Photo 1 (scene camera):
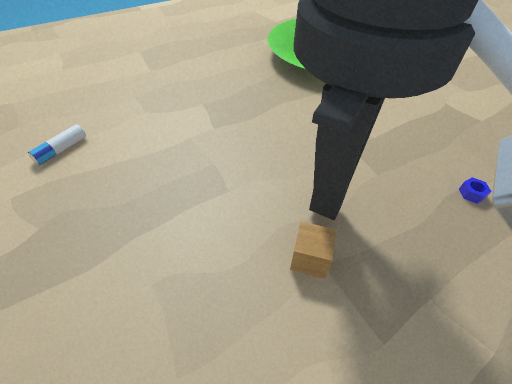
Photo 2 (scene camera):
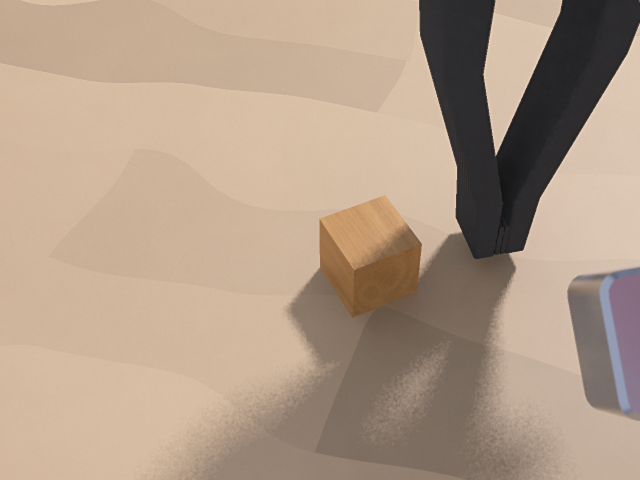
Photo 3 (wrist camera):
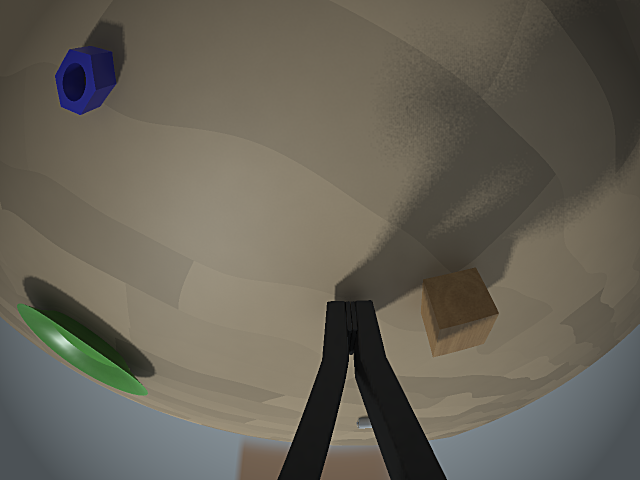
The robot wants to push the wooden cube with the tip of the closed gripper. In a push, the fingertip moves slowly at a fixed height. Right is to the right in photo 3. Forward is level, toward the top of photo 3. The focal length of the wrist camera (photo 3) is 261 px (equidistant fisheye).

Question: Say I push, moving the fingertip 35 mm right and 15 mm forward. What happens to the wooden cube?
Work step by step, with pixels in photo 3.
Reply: The push goes from (348, 316) to (432, 291).
In photo 3, it goes mostly right.
The center of mass is at (455, 313). Projected to the push's height, it's at (451, 301).
The push's line passes above the center of mass.
Pushing right, above the center of mass, turns it clockwise.
Answer: It slides, and turns clockwise by about 15° (seen from above).
